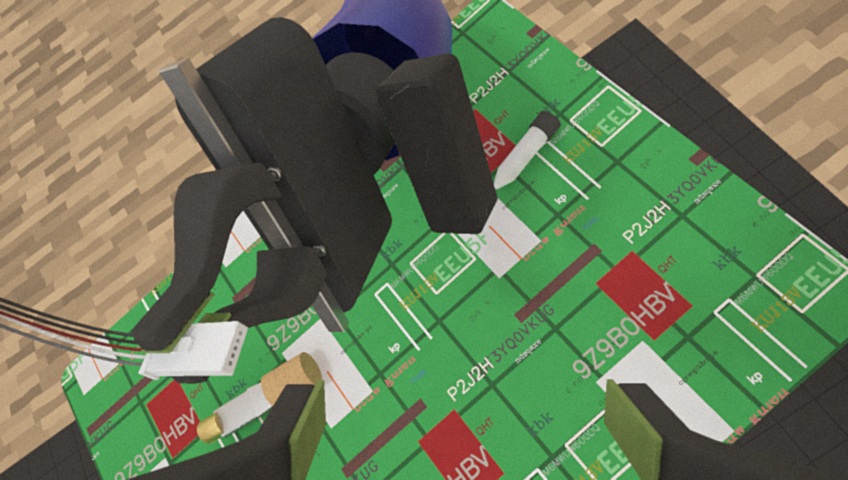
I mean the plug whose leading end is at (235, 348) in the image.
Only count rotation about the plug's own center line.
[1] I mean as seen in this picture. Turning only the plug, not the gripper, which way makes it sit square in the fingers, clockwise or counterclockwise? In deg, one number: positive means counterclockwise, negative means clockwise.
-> -17.3
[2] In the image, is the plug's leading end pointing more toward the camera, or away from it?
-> toward
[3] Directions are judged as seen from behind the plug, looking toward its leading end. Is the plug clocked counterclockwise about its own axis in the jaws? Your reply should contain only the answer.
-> no
